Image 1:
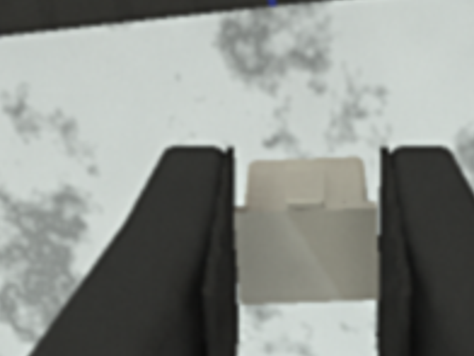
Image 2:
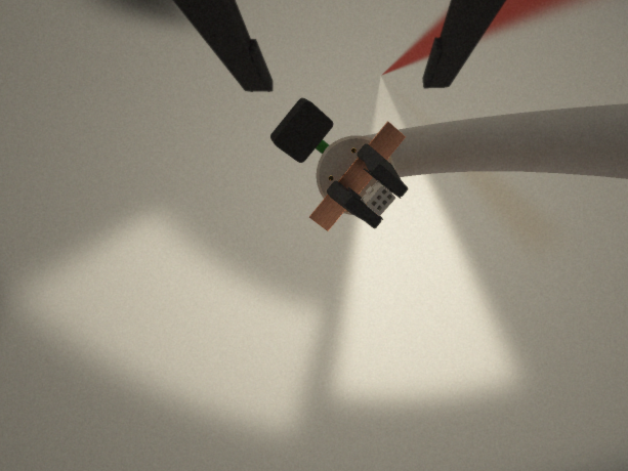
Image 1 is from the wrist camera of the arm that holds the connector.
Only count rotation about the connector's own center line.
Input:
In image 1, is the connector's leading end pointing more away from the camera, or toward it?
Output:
away

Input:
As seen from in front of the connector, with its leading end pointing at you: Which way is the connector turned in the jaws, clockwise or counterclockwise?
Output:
clockwise

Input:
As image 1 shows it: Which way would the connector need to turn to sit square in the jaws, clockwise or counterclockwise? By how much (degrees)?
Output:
2° clockwise
